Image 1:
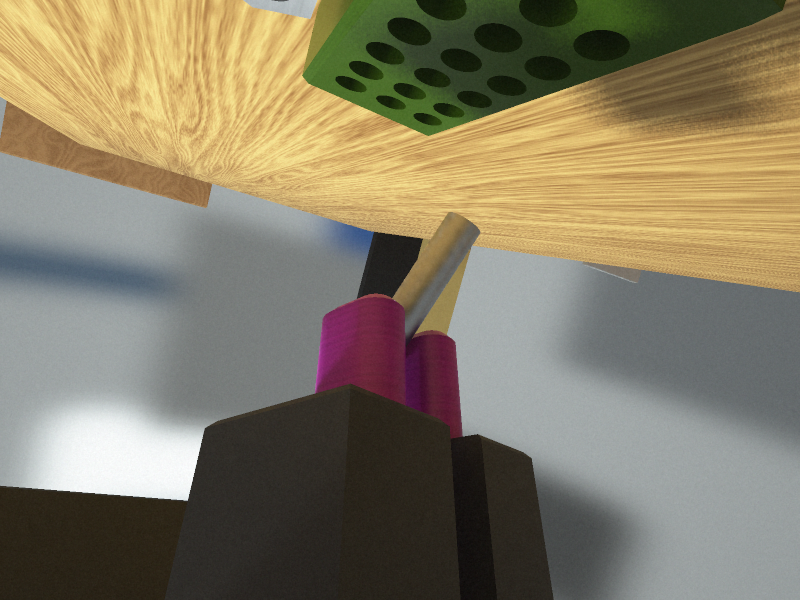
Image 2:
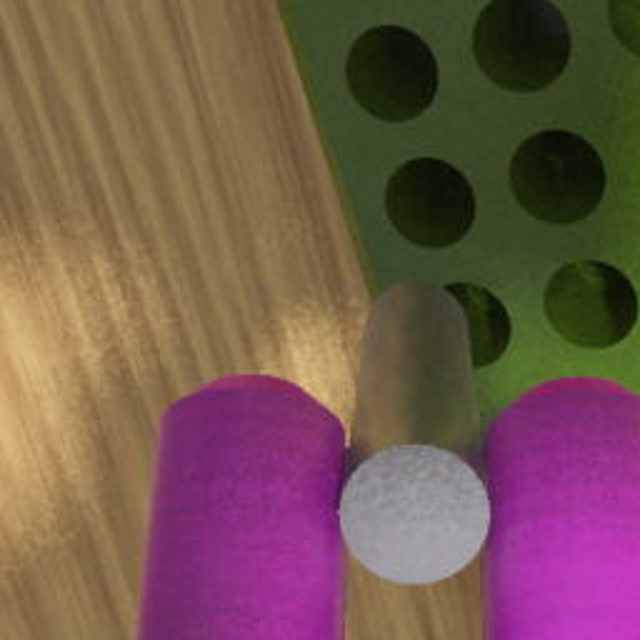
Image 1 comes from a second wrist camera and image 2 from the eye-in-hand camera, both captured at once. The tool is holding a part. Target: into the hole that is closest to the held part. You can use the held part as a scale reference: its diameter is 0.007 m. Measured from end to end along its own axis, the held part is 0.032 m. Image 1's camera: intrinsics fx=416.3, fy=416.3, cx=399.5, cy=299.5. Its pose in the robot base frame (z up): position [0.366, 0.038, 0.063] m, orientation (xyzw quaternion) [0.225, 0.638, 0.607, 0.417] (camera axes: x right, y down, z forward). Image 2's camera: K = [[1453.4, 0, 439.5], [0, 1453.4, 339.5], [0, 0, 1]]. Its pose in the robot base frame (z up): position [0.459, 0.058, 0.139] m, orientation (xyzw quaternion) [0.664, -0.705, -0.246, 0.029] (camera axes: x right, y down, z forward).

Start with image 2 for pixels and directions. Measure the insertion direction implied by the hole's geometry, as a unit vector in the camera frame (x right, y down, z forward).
[0.29, -0.39, 0.88]
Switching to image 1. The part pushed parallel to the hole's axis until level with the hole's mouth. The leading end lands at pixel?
(513, 45)
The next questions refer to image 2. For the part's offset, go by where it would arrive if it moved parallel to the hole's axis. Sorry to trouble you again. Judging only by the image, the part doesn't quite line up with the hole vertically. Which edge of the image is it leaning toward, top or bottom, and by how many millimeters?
Bottom, 1 mm
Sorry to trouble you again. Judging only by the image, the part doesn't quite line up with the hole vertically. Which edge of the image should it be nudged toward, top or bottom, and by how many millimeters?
Top, 1 mm
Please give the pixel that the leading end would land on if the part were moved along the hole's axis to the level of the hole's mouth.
(526, 191)
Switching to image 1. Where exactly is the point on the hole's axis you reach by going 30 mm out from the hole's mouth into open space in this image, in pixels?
(451, 208)
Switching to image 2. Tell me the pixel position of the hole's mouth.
(556, 177)
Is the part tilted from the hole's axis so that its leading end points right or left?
Left
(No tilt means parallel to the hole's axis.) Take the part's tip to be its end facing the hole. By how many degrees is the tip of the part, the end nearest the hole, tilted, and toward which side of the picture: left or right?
17.2° to the left
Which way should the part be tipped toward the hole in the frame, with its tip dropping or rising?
rising
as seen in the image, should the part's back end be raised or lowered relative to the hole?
it should be lowered.
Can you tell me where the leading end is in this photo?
(416, 331)
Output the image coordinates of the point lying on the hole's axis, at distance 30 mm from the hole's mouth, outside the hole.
(461, 304)
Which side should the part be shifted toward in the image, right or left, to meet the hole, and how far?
Right, 3 mm
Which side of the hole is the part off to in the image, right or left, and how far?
Left, 3 mm
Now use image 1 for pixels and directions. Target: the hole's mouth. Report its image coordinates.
(498, 38)
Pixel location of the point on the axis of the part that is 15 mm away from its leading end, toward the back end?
(419, 292)
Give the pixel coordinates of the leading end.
(463, 223)
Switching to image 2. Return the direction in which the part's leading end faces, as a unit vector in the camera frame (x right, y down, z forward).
[-0.01, -0.27, 0.96]
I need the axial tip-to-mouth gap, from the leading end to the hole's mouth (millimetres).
32 mm
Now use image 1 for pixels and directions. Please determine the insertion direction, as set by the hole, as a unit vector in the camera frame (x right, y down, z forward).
[0.26, -0.96, -0.09]
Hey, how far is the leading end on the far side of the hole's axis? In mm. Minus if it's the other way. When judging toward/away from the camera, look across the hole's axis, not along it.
1
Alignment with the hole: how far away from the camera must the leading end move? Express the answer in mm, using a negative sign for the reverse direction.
-1
